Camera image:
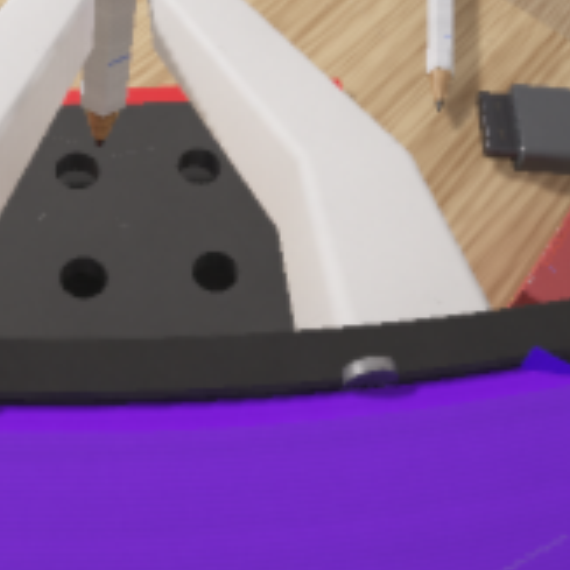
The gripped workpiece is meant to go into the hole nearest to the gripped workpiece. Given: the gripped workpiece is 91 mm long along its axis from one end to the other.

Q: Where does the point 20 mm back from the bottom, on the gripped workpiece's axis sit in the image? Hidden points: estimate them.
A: (104, 78)

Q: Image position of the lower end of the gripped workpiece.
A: (99, 145)

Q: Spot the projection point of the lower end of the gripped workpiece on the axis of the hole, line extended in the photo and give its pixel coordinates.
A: (91, 166)

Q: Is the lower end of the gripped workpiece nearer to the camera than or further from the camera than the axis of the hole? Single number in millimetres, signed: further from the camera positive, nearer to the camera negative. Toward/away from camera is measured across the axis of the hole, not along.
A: 5

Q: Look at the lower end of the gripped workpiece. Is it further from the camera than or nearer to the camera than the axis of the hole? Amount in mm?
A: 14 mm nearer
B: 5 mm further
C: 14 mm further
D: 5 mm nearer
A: B

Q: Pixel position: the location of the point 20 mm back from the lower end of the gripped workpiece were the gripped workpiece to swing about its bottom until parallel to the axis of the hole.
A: (104, 78)

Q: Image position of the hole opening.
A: (83, 277)

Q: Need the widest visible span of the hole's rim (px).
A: 48

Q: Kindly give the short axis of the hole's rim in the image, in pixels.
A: 41

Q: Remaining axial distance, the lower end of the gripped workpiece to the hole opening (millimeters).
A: 43 mm

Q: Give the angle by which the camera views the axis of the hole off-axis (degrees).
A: 28

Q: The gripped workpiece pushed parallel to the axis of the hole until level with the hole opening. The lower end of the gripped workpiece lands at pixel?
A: (90, 258)

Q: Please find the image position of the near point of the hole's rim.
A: (82, 298)
